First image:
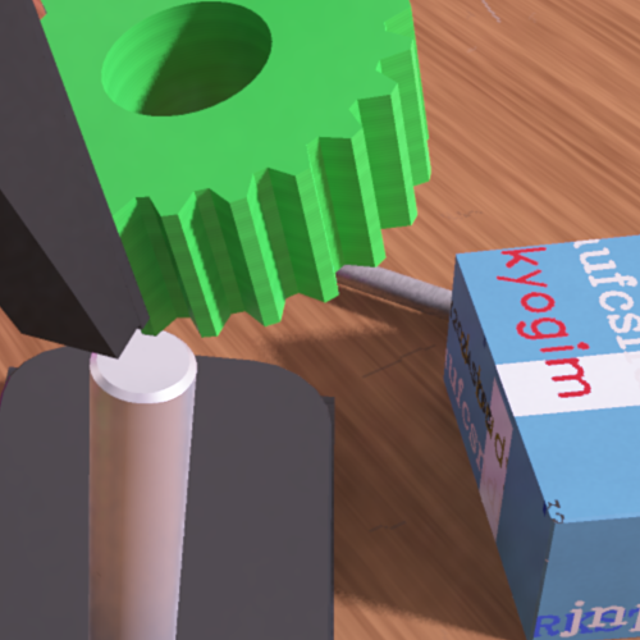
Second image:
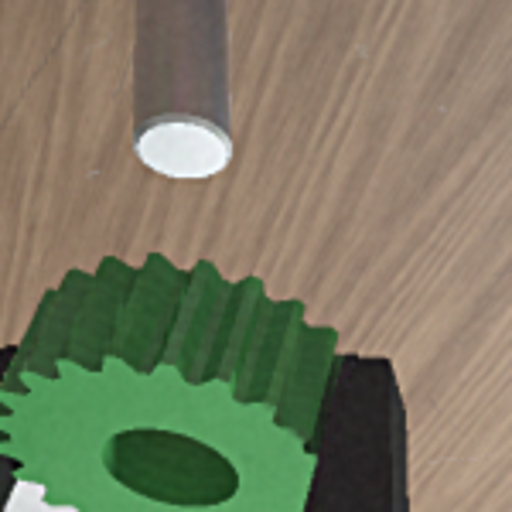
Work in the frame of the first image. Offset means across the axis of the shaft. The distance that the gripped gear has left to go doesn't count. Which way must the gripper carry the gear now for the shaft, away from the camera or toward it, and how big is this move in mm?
Away from the camera, 2.6 mm.
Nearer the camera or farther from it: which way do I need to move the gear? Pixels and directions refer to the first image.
Farther from it.
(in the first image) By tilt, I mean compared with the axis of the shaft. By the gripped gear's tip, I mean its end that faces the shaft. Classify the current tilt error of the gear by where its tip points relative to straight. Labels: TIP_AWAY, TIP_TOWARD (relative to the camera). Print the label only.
TIP_AWAY
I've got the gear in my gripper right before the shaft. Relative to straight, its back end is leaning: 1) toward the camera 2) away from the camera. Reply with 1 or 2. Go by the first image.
1
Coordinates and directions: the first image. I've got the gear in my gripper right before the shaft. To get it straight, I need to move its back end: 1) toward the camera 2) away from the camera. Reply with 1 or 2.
2
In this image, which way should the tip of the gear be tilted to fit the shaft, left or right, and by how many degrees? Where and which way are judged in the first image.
Left, 15 degrees
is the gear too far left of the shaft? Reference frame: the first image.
no
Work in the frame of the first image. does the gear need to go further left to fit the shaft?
yes
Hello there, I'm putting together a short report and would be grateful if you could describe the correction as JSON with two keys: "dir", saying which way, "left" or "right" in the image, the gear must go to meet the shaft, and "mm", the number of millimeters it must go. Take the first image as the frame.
{"dir": "left", "mm": 5.5}
